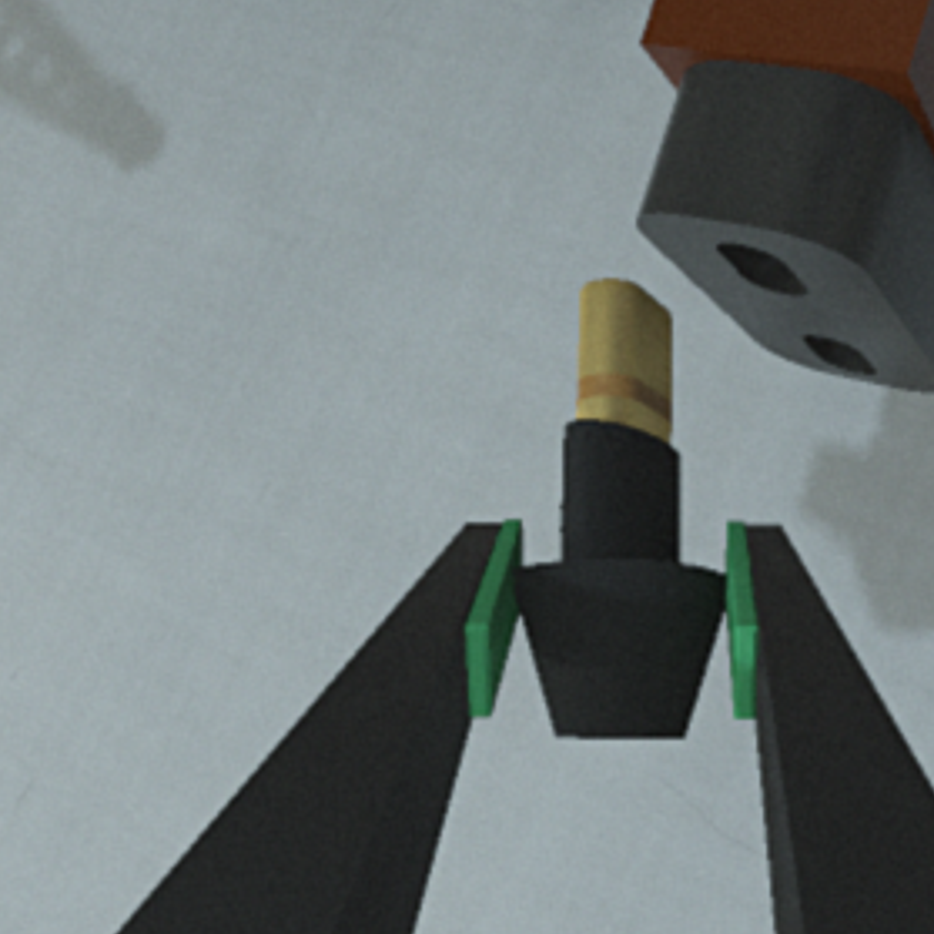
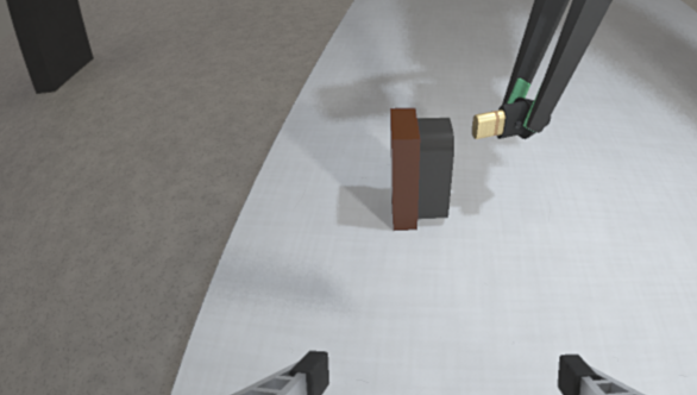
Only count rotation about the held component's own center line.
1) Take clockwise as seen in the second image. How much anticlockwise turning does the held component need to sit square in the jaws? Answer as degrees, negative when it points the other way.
22
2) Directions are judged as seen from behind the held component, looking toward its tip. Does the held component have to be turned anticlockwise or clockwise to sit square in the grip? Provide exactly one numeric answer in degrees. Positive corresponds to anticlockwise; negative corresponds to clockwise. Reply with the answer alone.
-22
